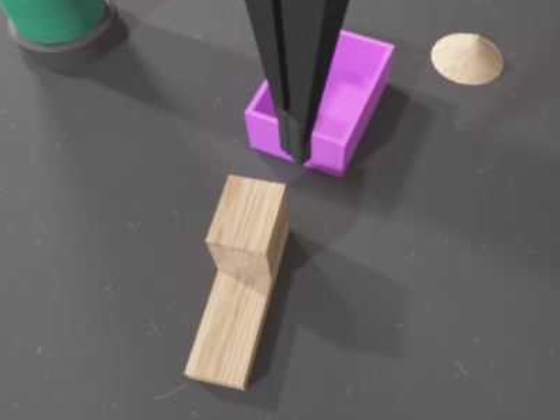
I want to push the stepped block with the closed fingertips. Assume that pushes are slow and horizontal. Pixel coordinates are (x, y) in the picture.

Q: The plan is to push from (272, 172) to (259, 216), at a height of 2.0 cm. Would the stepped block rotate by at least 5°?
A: No.
